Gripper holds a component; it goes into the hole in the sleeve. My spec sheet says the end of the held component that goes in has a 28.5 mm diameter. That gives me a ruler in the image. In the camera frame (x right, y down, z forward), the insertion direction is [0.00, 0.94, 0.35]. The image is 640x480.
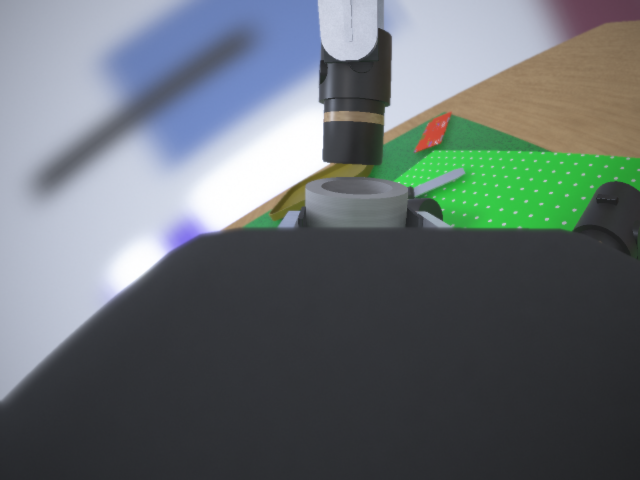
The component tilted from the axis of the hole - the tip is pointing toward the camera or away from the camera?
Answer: toward
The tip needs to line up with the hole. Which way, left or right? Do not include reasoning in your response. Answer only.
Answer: right
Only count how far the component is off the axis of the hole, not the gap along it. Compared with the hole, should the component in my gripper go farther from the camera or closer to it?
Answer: It should go closer to the camera.
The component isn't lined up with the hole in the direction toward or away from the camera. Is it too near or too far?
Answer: Too far
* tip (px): (352, 163)
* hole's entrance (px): (356, 186)
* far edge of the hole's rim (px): (356, 179)
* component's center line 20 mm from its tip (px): (353, 121)
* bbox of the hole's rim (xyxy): [321, 179, 392, 194]
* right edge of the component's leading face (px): (380, 165)
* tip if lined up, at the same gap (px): (357, 169)
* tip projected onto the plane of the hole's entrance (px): (351, 178)
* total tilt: 7°
